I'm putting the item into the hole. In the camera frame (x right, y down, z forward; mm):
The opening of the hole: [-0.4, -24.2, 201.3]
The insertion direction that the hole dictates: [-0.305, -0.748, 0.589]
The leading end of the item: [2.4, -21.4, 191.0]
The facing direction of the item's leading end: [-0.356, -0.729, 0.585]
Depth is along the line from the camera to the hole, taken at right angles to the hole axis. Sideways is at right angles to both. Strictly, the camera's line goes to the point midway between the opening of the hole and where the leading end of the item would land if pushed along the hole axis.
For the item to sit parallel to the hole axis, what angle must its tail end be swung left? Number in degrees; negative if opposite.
3

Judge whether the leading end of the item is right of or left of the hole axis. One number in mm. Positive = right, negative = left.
1.9

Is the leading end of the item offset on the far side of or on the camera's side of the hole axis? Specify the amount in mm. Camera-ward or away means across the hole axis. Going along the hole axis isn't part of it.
Camera's side, 6.0 mm
